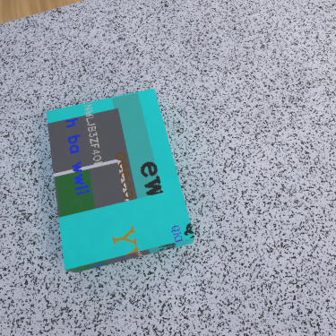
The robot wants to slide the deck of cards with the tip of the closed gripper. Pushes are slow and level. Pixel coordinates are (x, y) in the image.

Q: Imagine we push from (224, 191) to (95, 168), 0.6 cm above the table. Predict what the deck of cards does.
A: It slides along with almost no turn.
